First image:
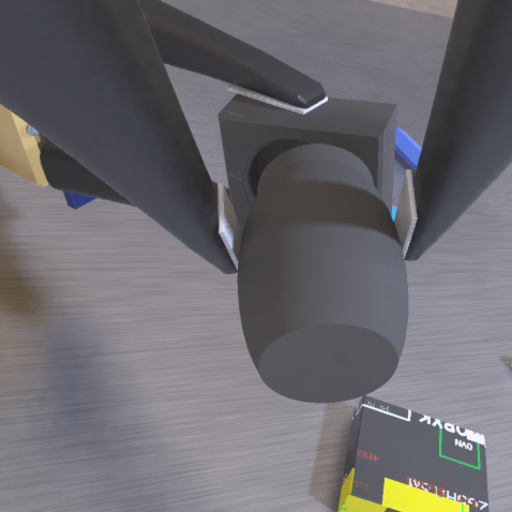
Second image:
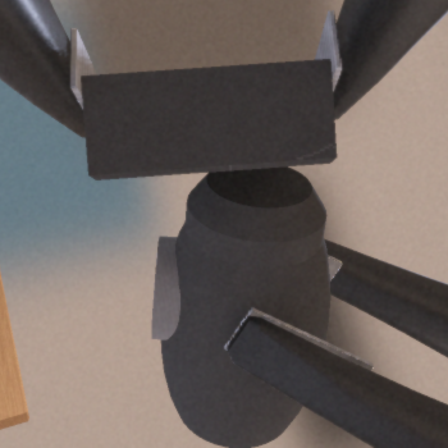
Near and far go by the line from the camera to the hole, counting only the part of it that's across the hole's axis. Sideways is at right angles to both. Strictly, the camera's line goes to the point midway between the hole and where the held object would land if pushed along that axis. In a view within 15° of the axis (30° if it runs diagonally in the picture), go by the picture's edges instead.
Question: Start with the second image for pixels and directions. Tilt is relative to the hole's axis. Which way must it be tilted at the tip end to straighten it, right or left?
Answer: left
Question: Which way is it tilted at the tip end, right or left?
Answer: right
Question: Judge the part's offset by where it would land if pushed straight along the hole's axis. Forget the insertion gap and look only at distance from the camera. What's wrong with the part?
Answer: Too far from the camera.
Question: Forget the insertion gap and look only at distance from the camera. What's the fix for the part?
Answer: Move it toward the camera.
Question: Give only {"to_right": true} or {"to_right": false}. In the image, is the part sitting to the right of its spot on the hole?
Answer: {"to_right": true}
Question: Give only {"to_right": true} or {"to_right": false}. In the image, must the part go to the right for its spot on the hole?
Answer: {"to_right": false}
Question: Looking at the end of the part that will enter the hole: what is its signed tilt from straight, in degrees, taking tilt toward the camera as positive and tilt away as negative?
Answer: 19°
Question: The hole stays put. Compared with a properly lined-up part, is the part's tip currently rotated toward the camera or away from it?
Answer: The tip is rotated 19° toward the camera.
